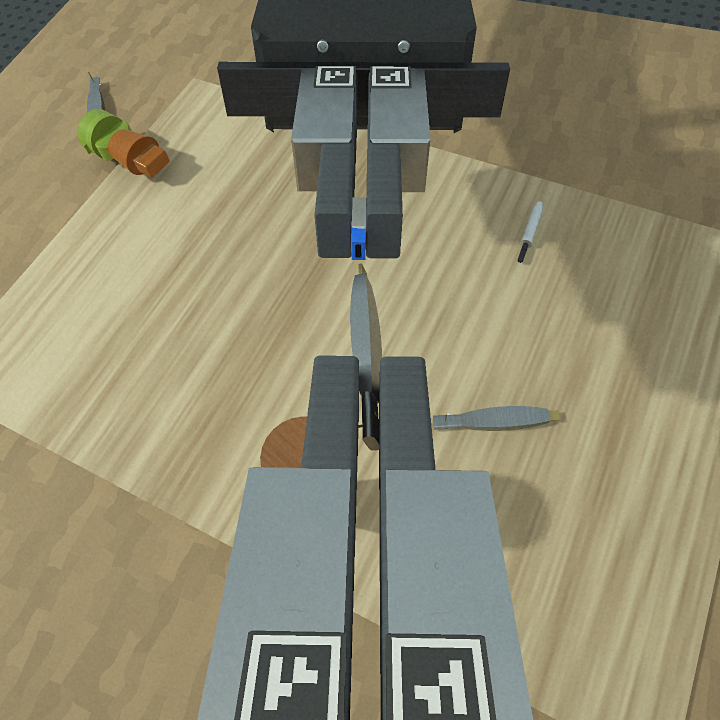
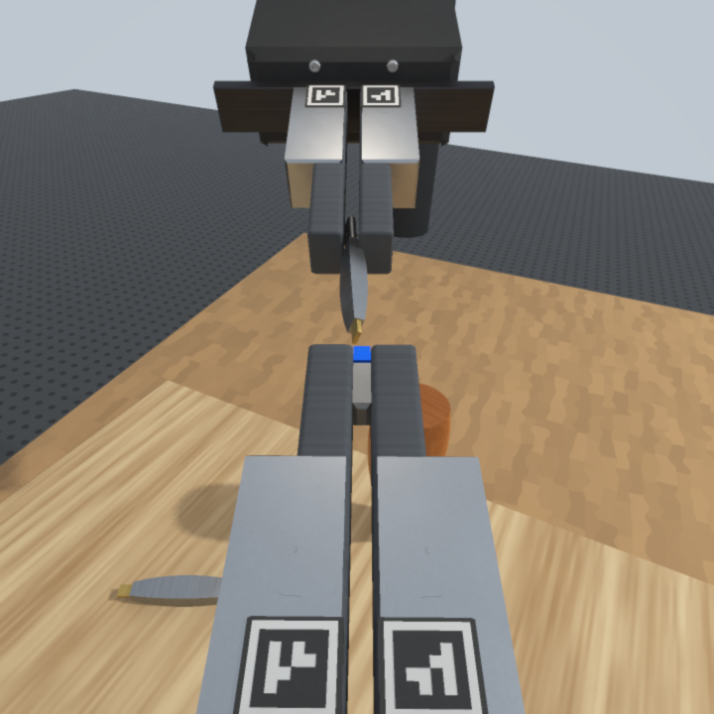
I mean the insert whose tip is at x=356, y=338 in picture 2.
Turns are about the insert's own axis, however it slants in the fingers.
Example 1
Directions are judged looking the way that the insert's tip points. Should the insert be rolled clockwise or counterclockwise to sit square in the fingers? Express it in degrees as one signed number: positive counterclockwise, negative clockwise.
-20

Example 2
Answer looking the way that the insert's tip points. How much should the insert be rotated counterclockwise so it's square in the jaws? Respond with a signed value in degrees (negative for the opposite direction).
-20

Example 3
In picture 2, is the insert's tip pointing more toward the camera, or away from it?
toward

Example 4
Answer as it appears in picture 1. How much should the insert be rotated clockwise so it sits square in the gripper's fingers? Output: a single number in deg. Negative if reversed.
20

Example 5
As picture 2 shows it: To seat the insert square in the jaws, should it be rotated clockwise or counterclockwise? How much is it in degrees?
counterclockwise, 20 degrees
